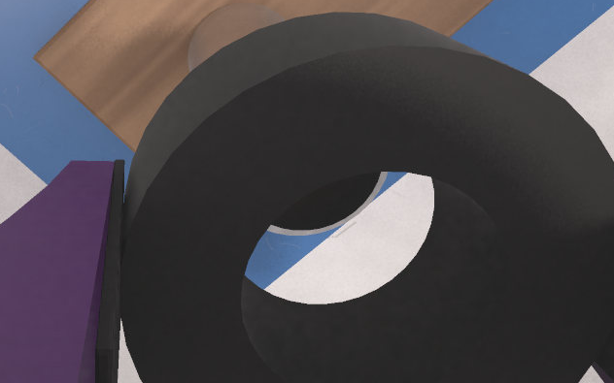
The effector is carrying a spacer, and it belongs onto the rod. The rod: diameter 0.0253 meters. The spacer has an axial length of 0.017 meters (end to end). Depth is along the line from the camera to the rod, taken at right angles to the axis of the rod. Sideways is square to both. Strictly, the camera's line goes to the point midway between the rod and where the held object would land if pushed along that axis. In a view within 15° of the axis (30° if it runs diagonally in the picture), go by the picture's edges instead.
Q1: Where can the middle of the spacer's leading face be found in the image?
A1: [327, 212]
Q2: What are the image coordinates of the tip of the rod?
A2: [307, 163]
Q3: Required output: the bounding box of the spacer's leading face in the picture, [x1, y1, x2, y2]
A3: [125, 12, 531, 378]
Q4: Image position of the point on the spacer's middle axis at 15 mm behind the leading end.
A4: [368, 283]
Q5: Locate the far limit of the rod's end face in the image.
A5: [341, 220]
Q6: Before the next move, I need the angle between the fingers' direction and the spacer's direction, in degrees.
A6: 0°
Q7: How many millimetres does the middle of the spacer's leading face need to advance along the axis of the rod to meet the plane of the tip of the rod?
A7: 11.0 mm
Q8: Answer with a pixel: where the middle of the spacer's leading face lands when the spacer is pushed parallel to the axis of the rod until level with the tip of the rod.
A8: [306, 175]
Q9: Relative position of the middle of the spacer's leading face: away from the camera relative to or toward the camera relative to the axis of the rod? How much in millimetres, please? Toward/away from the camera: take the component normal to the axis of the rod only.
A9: Away, 1.7 mm
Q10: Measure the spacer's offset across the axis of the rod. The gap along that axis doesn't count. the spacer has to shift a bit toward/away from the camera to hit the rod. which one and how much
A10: toward, 1.7 mm
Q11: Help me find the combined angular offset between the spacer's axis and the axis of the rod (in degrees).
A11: 0°
